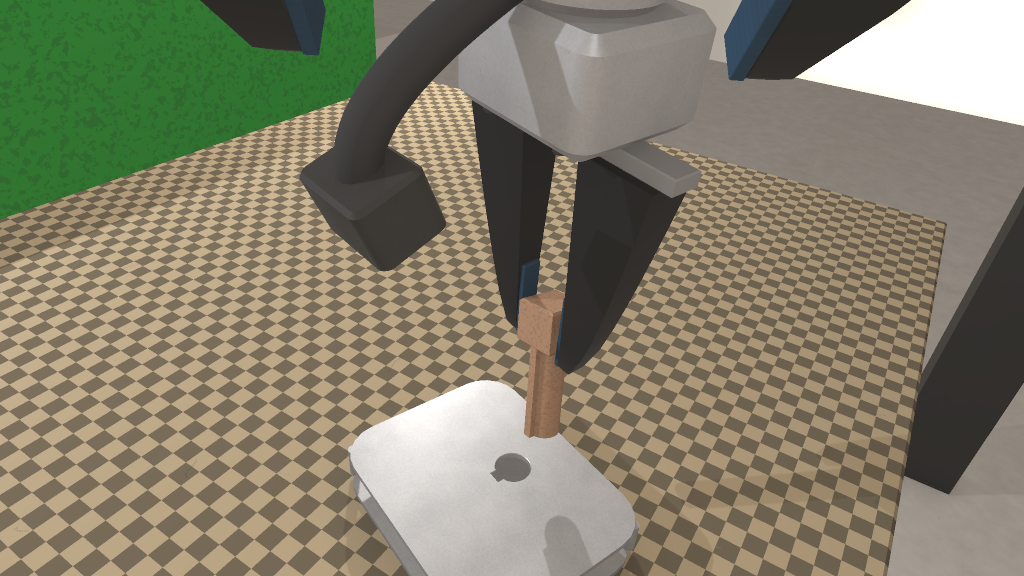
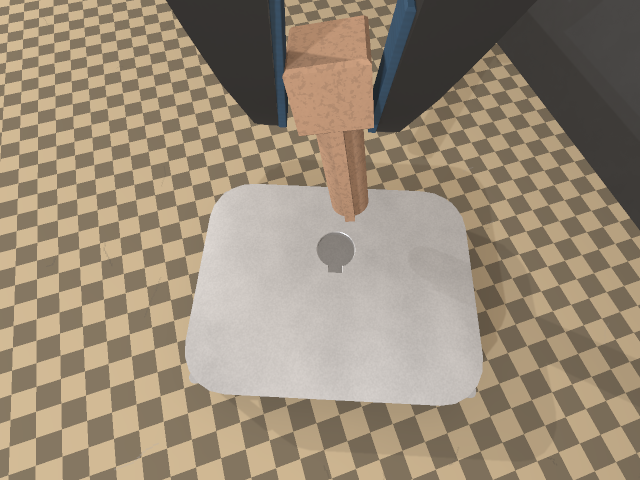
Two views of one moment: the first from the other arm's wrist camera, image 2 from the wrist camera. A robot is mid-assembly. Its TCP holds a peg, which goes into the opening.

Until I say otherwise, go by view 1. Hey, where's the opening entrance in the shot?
[512, 467]

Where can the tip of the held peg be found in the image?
[542, 429]

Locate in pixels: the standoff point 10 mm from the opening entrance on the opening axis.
[514, 451]

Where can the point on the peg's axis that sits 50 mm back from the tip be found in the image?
[552, 325]

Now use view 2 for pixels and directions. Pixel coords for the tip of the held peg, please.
[349, 201]

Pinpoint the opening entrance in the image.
[336, 249]

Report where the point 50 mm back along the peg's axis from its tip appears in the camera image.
[332, 85]

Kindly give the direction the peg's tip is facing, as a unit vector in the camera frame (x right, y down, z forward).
[0.16, 0.51, 0.84]

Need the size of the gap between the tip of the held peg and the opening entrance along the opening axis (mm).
21.0 mm

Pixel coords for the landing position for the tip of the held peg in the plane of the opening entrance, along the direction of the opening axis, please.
[345, 224]

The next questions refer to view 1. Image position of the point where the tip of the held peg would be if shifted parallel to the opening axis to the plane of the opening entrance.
[538, 461]

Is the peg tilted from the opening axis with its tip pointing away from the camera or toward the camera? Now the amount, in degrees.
Toward, 13°

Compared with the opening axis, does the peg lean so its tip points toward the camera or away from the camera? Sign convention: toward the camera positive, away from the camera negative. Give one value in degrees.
+13

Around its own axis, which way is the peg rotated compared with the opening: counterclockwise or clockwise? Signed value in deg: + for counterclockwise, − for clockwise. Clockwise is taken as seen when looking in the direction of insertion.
+2

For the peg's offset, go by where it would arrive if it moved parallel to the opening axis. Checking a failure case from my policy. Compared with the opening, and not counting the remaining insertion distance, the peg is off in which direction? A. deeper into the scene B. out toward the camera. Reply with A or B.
A

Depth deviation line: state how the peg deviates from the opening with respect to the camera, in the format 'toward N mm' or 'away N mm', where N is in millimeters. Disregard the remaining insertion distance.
away 5.2 mm

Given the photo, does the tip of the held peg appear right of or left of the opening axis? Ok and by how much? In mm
Right, 11.3 mm

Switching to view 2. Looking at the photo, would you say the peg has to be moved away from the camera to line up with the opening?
No

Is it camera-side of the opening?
No.

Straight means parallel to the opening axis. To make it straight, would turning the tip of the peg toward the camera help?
No

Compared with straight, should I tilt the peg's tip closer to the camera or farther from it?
Farther from the camera.
